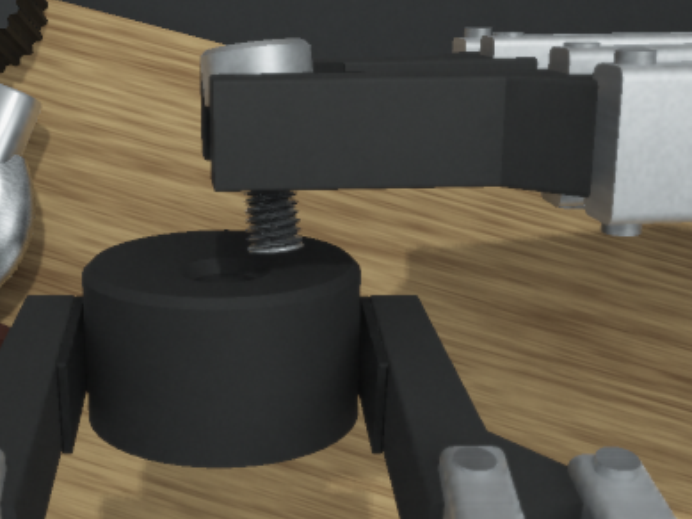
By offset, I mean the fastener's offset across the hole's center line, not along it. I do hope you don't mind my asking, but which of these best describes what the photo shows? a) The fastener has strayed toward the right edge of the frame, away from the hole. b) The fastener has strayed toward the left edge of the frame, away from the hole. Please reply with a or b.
a
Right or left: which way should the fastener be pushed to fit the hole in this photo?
It should be pushed to the left.
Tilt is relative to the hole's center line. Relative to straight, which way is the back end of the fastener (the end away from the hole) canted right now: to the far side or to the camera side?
Far side
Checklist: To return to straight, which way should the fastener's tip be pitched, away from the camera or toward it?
The tip should be pitched 8° away from the camera.
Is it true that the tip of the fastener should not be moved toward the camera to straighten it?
Yes
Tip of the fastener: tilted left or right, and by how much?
Right by 6°
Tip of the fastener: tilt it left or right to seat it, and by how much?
Left by 6°
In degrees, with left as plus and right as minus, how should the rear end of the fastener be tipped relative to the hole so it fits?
-6°
